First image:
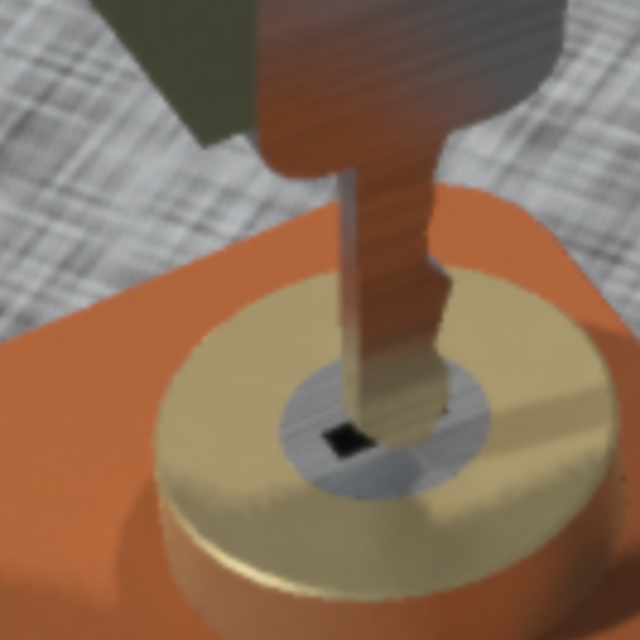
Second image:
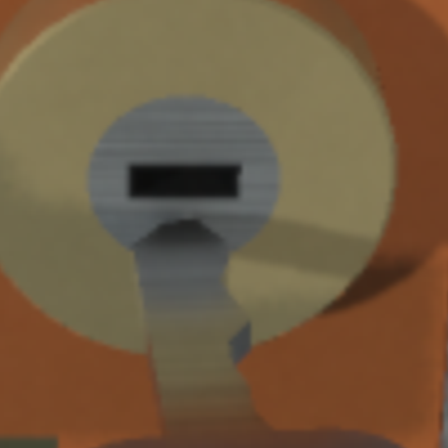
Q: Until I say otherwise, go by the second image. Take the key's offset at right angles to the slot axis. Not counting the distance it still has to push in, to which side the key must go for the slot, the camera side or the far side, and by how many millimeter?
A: To the camera side, 3.2 mm.
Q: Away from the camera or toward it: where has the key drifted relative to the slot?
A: Away from it
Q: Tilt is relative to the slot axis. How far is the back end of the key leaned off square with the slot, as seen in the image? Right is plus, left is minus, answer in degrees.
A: 5°
